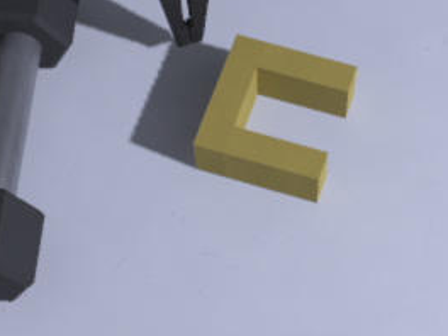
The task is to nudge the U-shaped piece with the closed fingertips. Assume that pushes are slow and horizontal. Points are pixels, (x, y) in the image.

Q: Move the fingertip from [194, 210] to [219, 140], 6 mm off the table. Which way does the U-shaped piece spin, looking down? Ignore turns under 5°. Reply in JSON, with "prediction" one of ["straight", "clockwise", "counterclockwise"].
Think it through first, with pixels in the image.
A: In the image, it goes mostly up.
The center of mass is at [266, 115]. Projected to the push's height, it's at [266, 122].
The push's line passes left of the center of mass.
Pushing up, left of the center of mass, turns it clockwise.
Answer: {"prediction": "clockwise"}
